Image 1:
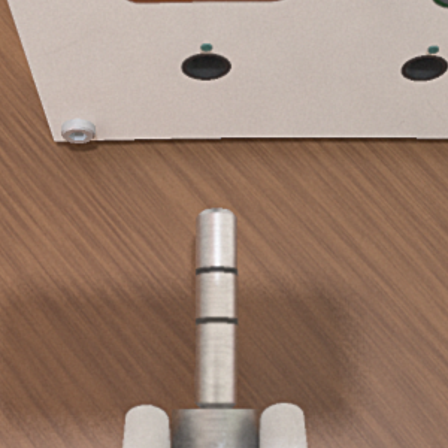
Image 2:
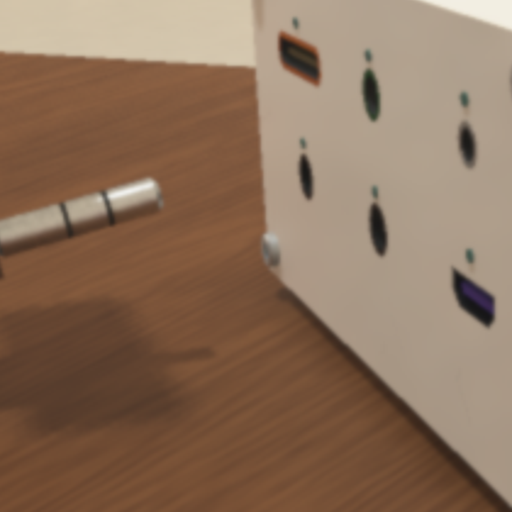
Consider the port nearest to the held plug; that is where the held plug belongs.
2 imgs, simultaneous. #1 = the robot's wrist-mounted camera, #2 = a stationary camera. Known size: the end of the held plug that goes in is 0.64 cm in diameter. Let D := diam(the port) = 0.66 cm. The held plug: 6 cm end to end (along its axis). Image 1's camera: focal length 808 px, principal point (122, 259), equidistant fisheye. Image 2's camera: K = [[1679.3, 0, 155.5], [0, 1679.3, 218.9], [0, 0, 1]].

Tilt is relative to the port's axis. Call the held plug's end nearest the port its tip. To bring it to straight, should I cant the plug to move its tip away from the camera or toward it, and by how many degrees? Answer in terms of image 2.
Tip away from the camera, 3°
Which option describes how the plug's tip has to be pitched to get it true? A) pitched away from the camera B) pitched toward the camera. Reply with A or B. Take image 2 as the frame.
A
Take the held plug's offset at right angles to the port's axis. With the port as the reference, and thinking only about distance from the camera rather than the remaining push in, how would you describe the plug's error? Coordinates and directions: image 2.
Closer to the camera than the target
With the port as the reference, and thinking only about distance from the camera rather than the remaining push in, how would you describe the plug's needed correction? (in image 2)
Further from the camera
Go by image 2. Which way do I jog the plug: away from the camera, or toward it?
away
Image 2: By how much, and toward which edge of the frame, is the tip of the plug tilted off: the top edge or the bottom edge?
8° toward the top edge
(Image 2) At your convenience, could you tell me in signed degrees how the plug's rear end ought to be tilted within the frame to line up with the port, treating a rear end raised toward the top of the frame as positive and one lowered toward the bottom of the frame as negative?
+8°
